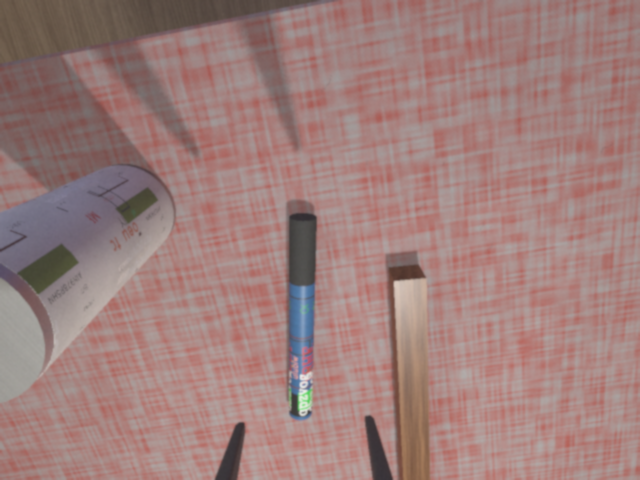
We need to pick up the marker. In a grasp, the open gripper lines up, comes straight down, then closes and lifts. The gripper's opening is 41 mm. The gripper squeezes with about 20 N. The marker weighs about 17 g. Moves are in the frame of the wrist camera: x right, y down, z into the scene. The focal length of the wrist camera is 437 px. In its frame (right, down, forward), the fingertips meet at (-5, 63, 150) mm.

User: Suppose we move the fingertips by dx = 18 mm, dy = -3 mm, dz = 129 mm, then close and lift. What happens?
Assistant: A finger hits the marker on the way in.

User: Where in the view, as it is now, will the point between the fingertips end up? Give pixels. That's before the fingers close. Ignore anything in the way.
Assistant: (339, 334)

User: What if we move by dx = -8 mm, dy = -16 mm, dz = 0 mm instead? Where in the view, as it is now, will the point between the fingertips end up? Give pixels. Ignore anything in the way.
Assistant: (282, 377)

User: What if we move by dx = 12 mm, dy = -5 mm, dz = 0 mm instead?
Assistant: (340, 409)

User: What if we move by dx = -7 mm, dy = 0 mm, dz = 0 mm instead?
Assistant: (283, 423)

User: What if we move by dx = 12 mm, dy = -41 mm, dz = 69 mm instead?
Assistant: (333, 283)

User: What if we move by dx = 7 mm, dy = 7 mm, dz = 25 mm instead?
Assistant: (323, 414)
